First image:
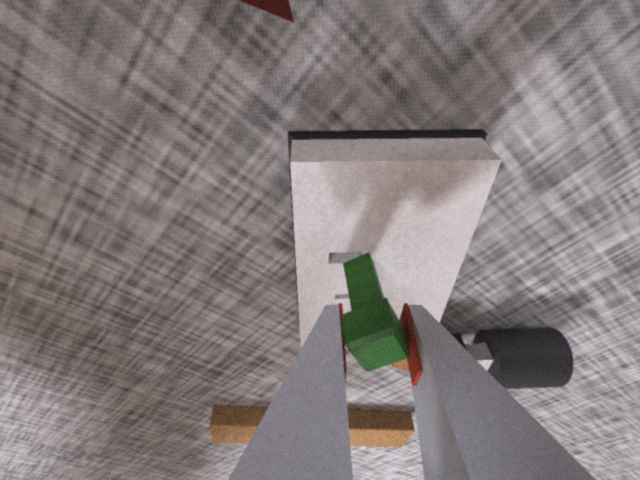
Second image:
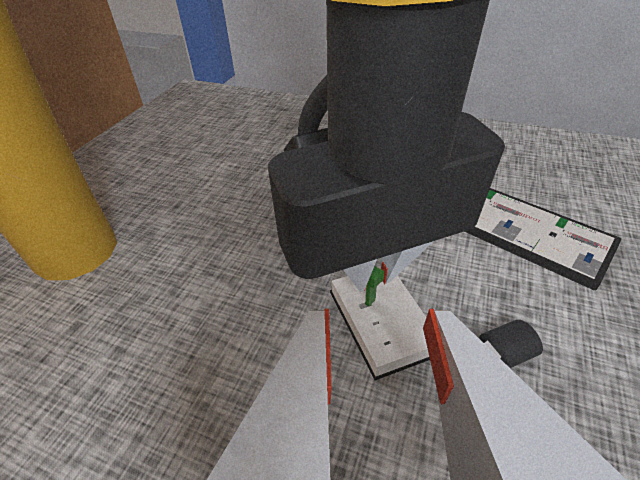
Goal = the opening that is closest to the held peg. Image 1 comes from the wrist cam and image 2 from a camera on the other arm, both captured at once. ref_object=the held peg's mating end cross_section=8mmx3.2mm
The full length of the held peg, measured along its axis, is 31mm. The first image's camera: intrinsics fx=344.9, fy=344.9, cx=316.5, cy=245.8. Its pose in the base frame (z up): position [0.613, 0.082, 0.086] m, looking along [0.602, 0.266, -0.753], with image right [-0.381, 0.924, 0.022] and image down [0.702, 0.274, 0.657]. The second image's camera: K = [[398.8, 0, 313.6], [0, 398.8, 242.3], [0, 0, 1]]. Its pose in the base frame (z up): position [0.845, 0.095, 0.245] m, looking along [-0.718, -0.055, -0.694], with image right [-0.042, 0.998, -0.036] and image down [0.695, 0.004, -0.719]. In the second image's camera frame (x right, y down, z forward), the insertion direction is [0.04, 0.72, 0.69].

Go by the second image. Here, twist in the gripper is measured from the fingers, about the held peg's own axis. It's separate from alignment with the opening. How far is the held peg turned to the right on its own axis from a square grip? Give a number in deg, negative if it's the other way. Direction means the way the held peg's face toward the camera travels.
27

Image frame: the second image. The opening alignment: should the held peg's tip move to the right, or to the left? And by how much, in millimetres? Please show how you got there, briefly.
Tip at (370, 302), opening at (365, 305)
Gap along the axis ≈ 1.2 mm
Pushed straight in, it lands at (370, 303)
Its miss has a component of 4.5 px to the right
Scale that way ≈ 1.42 px/mm
Offset = 4.5 / 1.42 = 3.2 mm
Answer: left, 3.2 mm

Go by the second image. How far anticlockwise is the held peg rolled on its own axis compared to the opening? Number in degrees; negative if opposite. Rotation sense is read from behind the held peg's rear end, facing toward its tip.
27

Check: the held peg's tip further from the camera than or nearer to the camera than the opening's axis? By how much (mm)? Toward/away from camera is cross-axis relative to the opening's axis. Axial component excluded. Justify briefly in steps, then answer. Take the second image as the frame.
The second image: tip at (370, 302), opening at (365, 305)
The first image: tip at (357, 261), opening at (344, 257)
Let g be the gap along the axis, d the offset away from the second image's camera, and s the offset to the right in the second image
s ≈ 3.2 mm
In the second image it looks 2.0 mm out along the axis: 0.61 g + 0.79 d - 0.01 s = 2.0
In the first image it looks 1.3 mm out along the axis: 0.69 g - 0.57 d + 0.45 s = 1.3
Solving: g = 1.2 mm, d = 1.7 mm
Answer: further, 1.7 mm

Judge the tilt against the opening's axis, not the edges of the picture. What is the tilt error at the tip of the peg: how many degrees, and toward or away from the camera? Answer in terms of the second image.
5° toward the camera

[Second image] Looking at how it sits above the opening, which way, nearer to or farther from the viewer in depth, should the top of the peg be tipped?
Toward the viewer

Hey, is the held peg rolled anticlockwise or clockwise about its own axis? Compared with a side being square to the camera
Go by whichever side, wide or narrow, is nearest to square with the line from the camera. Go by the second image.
clockwise

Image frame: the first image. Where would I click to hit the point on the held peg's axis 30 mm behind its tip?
(379, 350)

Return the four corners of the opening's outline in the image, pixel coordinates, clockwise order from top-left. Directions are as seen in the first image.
(328, 252), (361, 252), (360, 263), (328, 263)

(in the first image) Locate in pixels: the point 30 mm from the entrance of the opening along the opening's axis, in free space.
(356, 352)

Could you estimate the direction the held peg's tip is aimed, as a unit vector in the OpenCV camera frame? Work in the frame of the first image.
[-0.06, -0.59, 0.80]

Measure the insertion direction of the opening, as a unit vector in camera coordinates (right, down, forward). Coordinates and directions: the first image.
[-0.02, -0.66, 0.75]

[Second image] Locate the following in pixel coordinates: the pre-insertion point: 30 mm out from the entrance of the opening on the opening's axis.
(367, 277)

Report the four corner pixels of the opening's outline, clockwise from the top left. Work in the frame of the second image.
(358, 304), (369, 300), (372, 305), (360, 309)

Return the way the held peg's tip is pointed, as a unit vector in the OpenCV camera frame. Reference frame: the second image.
[0.03, 0.78, 0.63]

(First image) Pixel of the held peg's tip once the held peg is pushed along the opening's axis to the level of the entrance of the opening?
(357, 258)
